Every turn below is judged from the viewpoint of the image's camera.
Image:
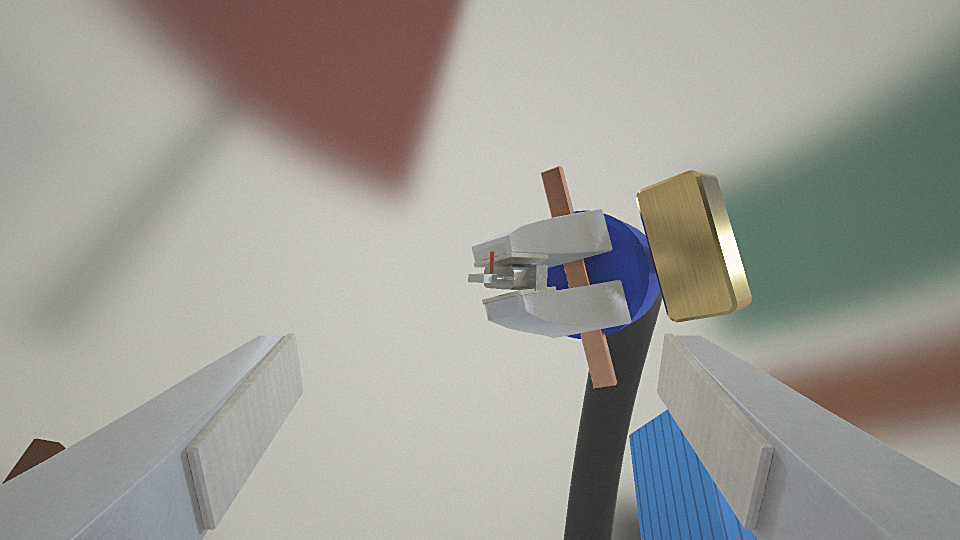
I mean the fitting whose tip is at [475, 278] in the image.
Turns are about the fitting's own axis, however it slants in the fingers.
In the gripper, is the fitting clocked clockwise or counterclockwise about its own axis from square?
clockwise
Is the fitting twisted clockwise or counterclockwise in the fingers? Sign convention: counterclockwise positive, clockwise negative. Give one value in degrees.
-16.0
